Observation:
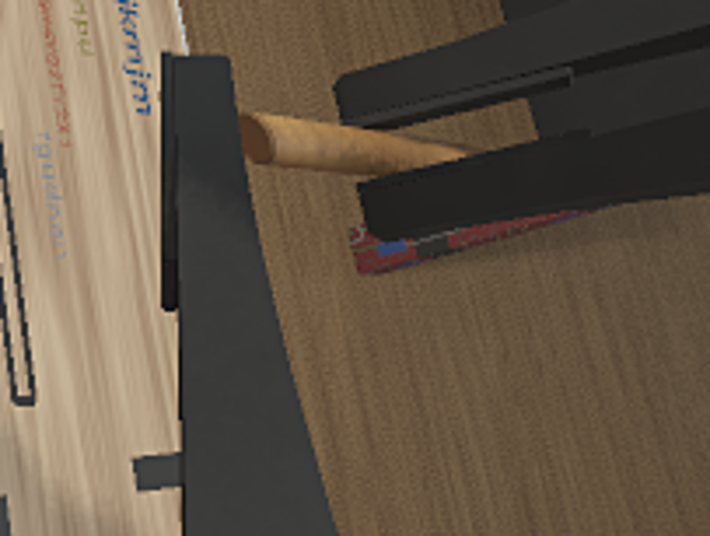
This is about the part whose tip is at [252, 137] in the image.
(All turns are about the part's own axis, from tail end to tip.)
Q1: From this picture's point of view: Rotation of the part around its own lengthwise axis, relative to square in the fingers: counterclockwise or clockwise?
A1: Counterclockwise
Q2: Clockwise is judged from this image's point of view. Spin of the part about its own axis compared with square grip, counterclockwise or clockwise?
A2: Counterclockwise
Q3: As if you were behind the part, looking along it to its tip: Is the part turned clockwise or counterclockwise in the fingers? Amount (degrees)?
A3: 29° clockwise
